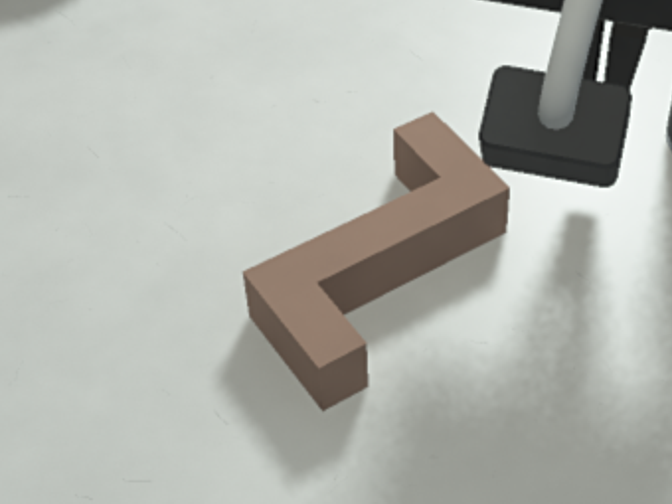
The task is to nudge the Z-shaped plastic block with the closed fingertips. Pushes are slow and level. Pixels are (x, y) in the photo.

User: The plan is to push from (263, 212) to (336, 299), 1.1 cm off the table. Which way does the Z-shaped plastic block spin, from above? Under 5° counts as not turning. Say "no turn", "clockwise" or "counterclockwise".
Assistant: counterclockwise
